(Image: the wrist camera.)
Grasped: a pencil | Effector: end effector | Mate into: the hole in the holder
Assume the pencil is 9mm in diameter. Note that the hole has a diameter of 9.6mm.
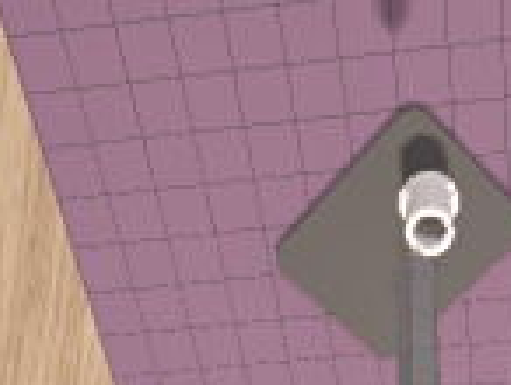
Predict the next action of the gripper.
Swing the pencil's rear end 6 degrees closer to the camera, pivoting on its leading end. Shift the pencil 3.5 mm right and 10.2 mm farther from the camera. Then guide it straight in.
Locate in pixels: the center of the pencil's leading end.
[416, 247]
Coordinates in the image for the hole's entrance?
[430, 231]
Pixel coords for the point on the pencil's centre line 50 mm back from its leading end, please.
[418, 361]
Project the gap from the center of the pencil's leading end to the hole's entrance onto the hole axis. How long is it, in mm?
Unclear at this size: probably 28 to 57 mm. A closer look would help.
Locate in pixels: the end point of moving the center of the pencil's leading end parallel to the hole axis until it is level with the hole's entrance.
[416, 195]
